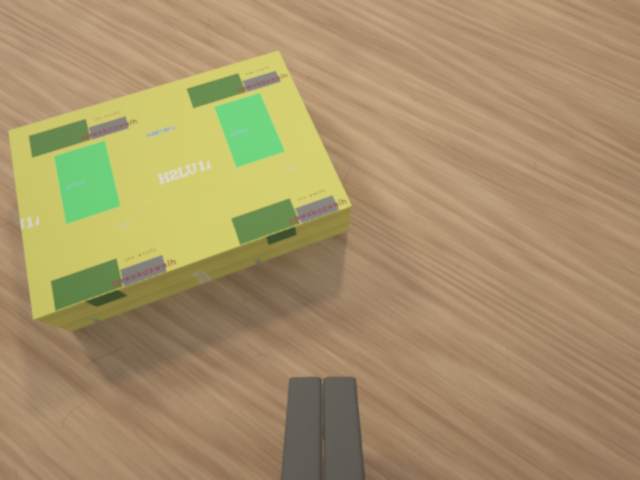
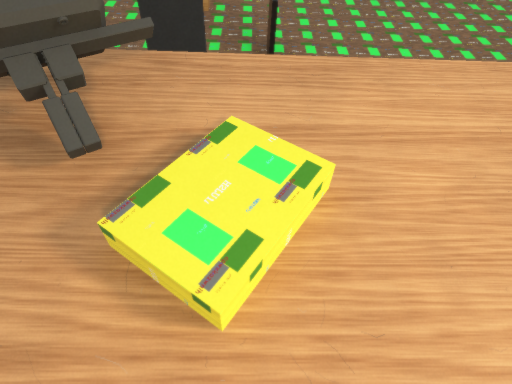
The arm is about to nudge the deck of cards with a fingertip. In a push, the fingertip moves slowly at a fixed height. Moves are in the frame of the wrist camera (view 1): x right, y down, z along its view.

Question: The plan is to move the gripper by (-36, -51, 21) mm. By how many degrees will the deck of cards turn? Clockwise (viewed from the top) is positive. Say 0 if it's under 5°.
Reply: 0

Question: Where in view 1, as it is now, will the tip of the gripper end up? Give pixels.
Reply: (209, 216)

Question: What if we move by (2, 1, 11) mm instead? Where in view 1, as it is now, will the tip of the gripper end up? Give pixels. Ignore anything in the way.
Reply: (327, 387)

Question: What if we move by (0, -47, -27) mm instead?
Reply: (323, 218)

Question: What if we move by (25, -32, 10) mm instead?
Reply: (408, 275)
